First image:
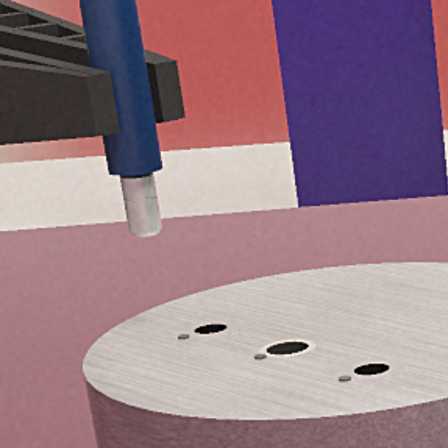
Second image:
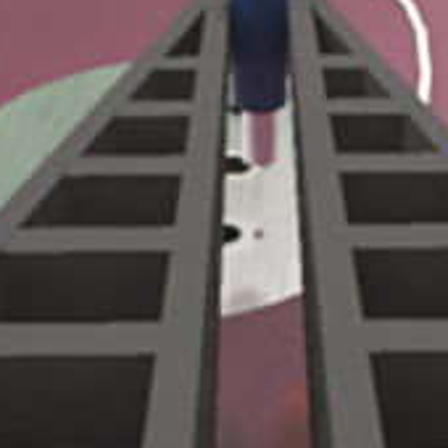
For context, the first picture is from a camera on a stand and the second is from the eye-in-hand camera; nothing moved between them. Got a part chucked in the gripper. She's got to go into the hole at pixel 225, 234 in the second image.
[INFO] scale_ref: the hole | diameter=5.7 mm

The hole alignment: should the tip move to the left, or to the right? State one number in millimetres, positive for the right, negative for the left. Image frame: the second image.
-6.0
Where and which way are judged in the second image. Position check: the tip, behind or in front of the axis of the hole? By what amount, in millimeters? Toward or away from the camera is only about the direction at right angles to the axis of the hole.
In front, 5.4 mm
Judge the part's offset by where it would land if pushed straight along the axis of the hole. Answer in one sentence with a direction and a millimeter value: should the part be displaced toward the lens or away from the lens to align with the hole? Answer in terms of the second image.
It should be displaced 5.4 mm away from the lens.
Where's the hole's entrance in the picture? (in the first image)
(210, 329)
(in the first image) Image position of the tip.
(146, 234)
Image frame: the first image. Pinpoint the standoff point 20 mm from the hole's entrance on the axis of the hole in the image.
(193, 217)
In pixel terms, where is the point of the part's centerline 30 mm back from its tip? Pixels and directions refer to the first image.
(116, 55)
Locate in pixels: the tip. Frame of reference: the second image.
(260, 160)
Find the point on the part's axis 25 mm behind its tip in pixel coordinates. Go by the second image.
(258, 17)
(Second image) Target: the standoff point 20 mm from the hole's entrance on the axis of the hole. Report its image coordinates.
(222, 132)
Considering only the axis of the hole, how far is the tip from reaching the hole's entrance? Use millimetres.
18.0 mm
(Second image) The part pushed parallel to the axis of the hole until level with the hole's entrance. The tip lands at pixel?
(261, 254)
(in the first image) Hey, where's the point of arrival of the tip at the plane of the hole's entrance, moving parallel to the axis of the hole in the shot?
(163, 334)
